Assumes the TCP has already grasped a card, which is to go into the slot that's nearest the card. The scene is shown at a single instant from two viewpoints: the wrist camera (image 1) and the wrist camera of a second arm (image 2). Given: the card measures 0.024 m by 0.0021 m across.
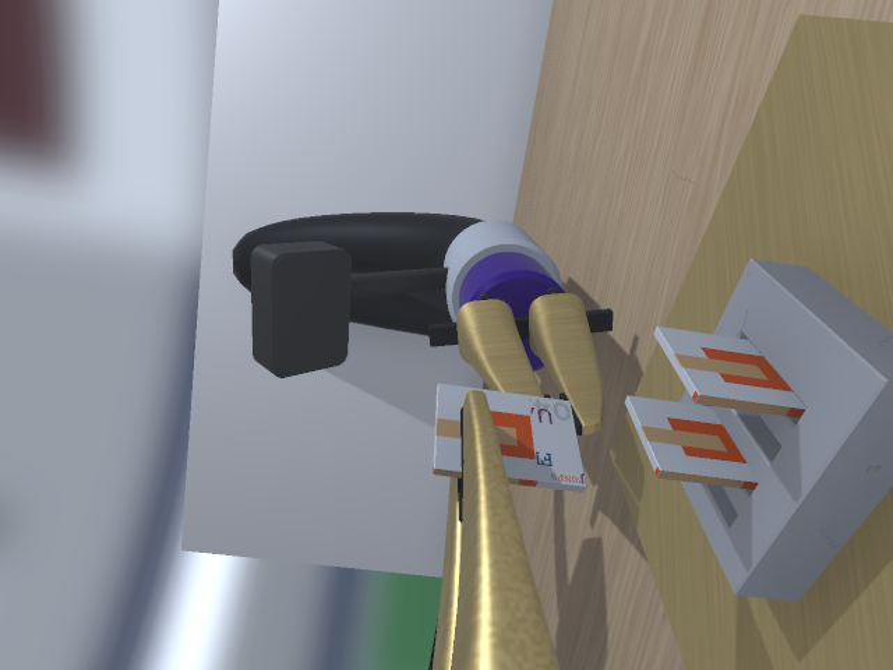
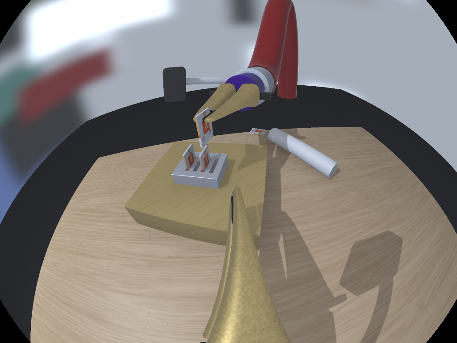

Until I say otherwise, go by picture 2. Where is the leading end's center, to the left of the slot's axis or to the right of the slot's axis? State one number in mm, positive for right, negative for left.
-3.1
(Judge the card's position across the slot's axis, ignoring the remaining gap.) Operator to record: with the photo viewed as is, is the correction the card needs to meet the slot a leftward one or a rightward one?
Rightward
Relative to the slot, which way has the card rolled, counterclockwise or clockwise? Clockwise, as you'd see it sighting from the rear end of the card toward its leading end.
clockwise
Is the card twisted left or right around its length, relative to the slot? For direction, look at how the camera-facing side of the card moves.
left
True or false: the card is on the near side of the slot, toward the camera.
True
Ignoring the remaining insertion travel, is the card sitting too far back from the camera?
No.
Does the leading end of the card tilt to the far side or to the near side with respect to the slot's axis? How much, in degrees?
0 degrees
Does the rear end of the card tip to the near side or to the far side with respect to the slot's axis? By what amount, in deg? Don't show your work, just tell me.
0 degrees
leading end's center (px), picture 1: (576, 443)
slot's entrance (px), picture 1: (706, 475)
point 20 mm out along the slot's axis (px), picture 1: (622, 464)
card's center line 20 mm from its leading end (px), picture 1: (489, 432)
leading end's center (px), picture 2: (207, 141)
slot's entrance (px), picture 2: (214, 164)
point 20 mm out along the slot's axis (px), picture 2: (211, 149)
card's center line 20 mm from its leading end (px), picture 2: (204, 123)
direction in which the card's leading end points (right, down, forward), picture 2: [0.07, 0.76, 0.64]
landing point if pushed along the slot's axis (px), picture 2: (211, 165)
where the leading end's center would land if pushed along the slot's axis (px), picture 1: (707, 460)
